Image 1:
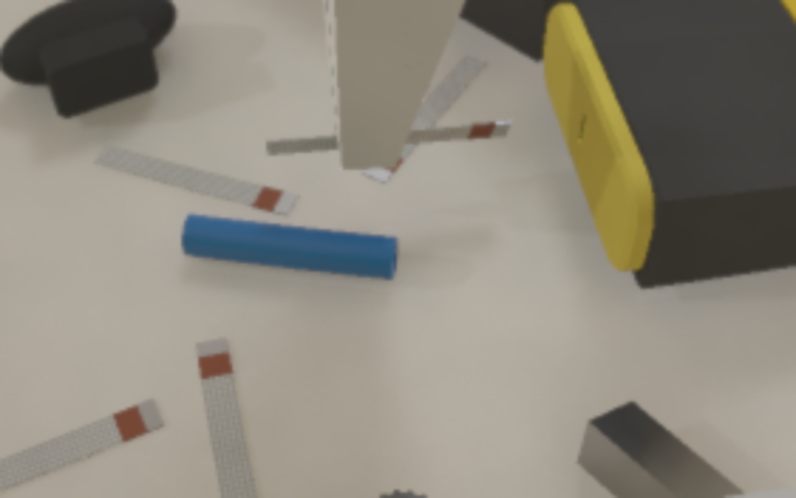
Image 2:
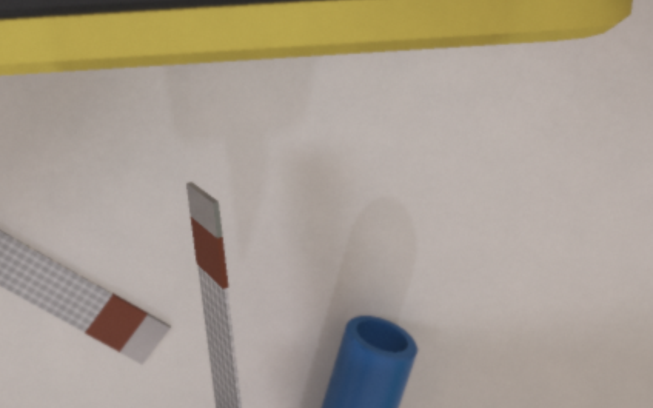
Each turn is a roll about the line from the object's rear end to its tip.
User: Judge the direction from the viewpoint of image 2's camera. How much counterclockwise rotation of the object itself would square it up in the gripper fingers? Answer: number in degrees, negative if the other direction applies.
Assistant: -21
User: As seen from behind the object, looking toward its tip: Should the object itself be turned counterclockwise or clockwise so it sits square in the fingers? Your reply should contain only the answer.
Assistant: Counterclockwise
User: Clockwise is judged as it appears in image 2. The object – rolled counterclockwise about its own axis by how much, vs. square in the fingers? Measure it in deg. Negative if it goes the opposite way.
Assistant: 21
